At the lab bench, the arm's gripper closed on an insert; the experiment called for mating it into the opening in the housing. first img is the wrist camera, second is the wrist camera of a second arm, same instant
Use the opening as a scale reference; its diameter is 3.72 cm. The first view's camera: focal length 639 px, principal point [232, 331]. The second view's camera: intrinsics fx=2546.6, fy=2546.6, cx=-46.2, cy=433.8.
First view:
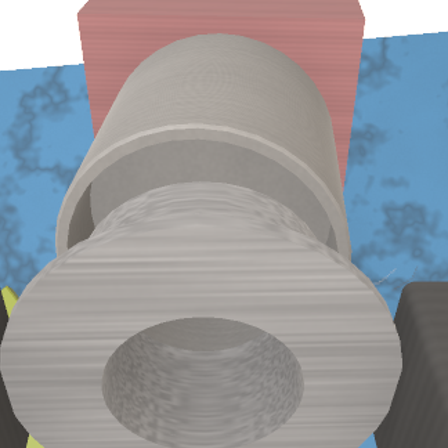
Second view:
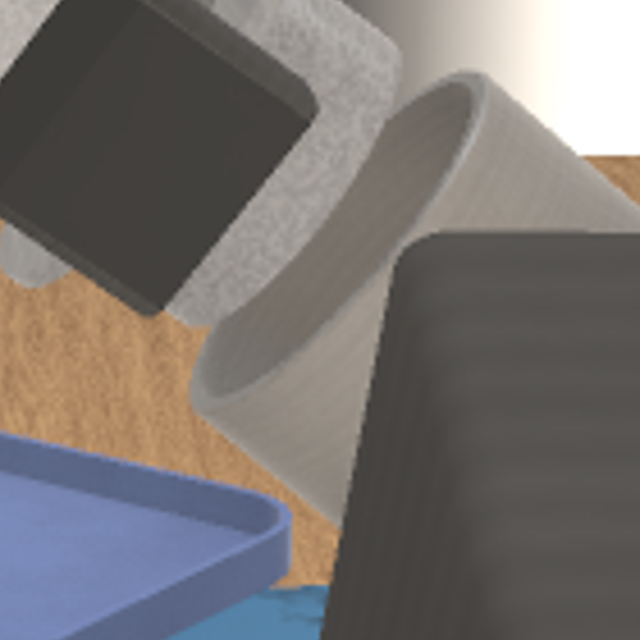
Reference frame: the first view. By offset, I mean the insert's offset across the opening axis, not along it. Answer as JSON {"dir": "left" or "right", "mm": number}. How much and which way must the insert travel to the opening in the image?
{"dir": "left", "mm": 0.7}
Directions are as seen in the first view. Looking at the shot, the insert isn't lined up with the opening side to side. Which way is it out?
Right
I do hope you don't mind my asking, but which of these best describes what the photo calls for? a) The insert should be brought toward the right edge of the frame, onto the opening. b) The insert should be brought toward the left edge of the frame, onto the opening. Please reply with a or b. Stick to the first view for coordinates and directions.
b
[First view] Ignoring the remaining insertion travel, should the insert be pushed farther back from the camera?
Yes.
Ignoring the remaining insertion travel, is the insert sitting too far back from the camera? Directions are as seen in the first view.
No.
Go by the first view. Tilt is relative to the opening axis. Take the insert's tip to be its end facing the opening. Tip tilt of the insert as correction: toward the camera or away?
As correction, the tip should be tilted 3° away from the camera.
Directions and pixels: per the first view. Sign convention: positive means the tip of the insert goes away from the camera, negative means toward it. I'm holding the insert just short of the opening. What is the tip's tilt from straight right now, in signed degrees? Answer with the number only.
-3
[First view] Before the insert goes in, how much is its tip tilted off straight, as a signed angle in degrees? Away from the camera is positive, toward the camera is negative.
-3°
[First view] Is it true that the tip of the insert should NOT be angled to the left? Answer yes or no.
yes
